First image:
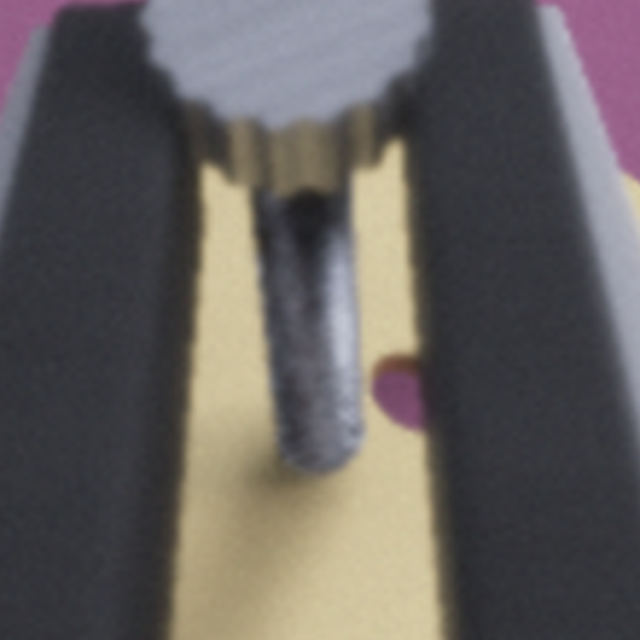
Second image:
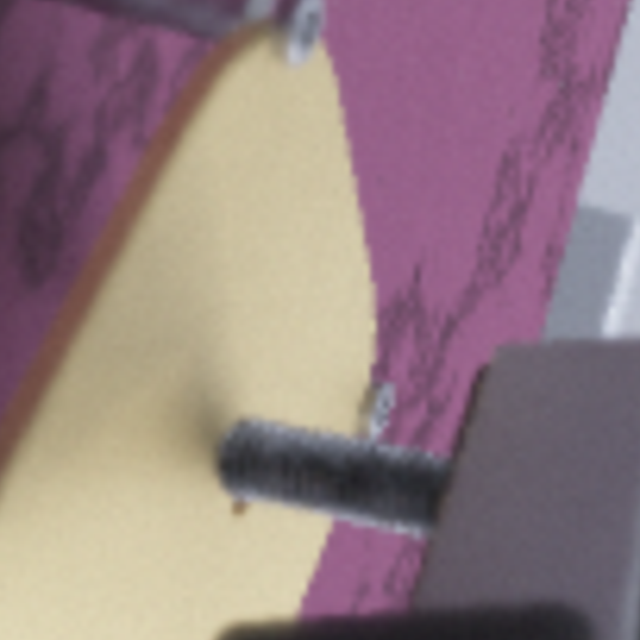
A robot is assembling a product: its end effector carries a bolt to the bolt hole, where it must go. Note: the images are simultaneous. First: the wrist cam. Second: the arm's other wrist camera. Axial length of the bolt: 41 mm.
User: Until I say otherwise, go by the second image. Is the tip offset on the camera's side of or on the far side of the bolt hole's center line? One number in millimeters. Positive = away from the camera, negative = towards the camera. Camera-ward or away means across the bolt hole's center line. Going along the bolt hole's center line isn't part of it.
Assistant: -8.4
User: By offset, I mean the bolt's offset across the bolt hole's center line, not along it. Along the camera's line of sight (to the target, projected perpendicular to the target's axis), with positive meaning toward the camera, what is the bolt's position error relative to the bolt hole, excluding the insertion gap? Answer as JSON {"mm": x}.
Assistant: {"mm": 8.4}
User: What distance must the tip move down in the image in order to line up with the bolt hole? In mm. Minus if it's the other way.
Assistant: 1.3
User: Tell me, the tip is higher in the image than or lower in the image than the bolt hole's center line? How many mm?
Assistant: higher, 1.3 mm
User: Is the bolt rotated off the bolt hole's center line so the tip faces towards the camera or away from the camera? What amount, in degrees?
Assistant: away, 19.8°
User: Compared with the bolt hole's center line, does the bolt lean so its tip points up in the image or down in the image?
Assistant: down
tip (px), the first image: (319, 430)
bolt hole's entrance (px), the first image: (414, 391)
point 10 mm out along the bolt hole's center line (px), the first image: (452, 280)
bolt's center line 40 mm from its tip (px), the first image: (287, 19)
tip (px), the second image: (238, 455)
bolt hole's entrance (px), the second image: (250, 477)
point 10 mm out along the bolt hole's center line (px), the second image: (375, 509)
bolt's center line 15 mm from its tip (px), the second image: (415, 492)
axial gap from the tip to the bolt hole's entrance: 1.1 mm
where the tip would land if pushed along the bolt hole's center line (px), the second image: (224, 452)
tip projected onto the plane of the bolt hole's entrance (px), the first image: (315, 442)
